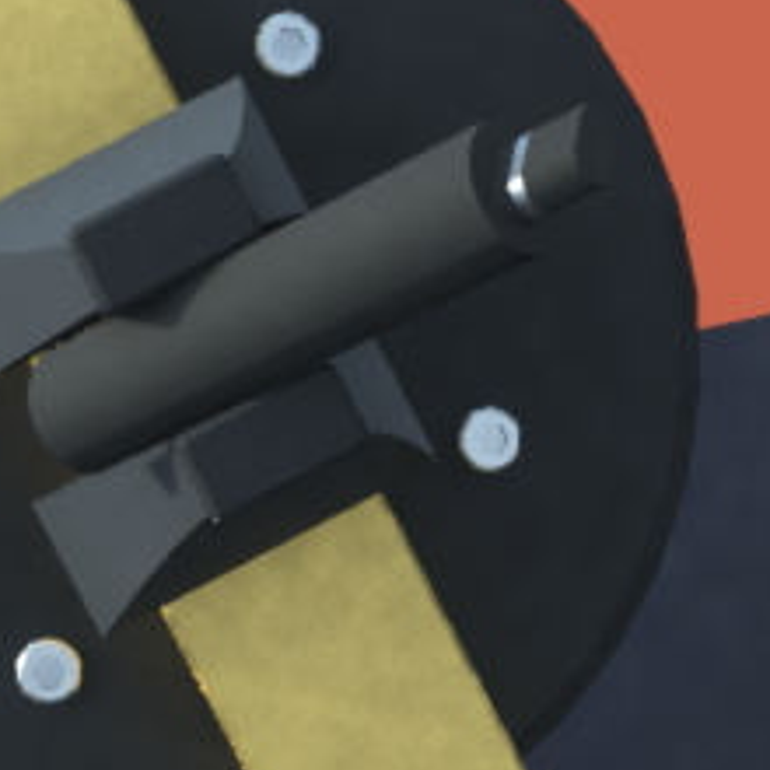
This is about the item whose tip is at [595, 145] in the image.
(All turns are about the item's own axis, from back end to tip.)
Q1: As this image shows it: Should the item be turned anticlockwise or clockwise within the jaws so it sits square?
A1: Clockwise
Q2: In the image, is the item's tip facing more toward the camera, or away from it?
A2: Toward
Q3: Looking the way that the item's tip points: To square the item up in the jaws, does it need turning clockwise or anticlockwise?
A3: Anticlockwise
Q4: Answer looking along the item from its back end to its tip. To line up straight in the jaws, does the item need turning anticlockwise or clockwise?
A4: Anticlockwise
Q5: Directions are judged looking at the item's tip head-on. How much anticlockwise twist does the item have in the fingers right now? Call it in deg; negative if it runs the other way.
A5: 32
